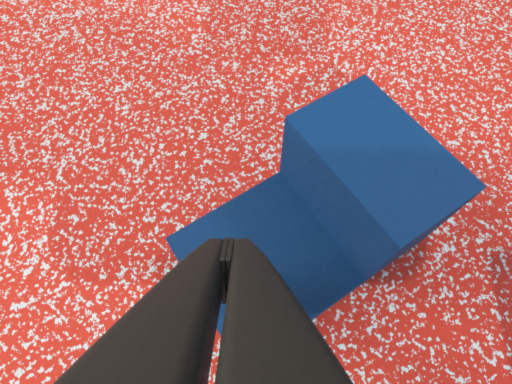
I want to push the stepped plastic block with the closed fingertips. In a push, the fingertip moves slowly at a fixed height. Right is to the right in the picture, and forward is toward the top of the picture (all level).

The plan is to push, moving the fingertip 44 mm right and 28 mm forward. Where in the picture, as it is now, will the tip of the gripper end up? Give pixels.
(346, 186)

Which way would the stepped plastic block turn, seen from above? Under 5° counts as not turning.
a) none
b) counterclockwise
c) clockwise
a

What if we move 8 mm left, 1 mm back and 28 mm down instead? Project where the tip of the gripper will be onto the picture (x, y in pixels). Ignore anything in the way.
(214, 280)

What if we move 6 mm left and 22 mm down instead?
(219, 274)

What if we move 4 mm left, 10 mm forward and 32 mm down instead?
(227, 257)
